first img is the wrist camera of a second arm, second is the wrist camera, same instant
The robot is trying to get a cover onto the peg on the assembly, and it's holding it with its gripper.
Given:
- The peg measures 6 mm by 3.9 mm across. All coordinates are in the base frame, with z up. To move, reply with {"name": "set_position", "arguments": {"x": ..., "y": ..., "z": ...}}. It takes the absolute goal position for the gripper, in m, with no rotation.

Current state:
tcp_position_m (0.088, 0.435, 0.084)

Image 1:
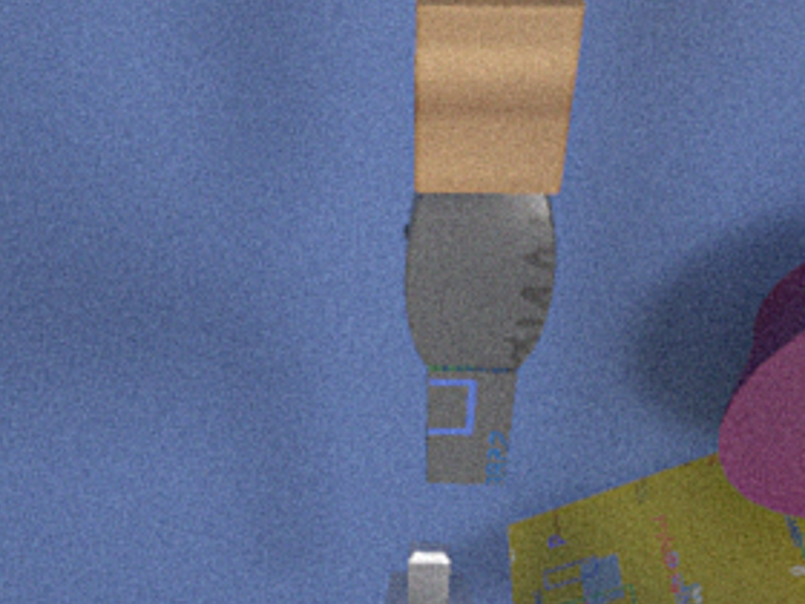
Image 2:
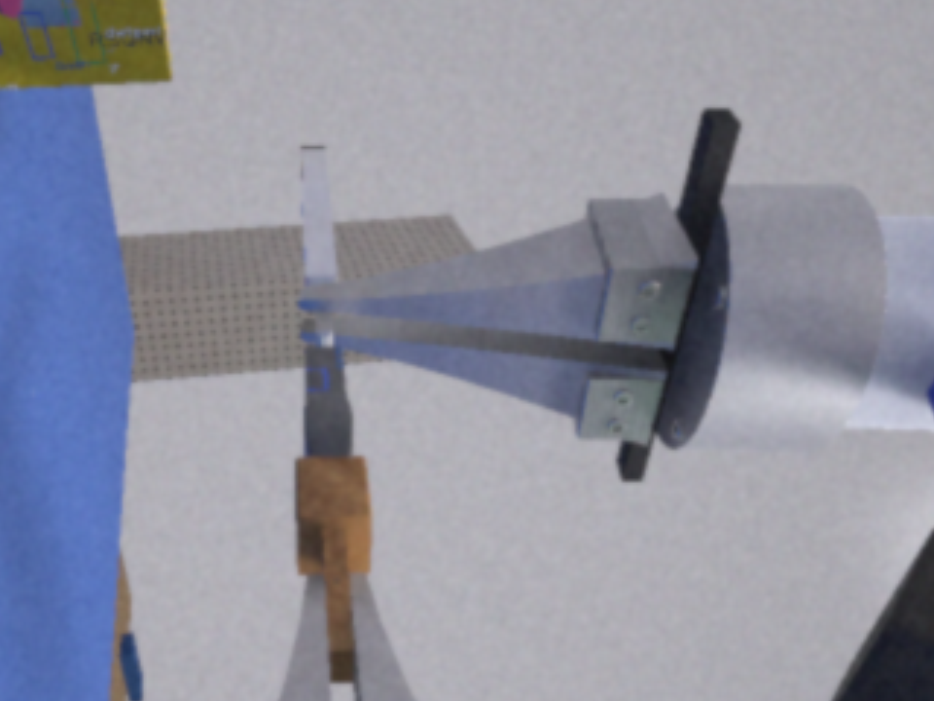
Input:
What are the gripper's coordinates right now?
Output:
(0.088, 0.435, 0.084)
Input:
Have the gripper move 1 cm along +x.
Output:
{"name": "set_position", "arguments": {"x": 0.098, "y": 0.435, "z": 0.084}}
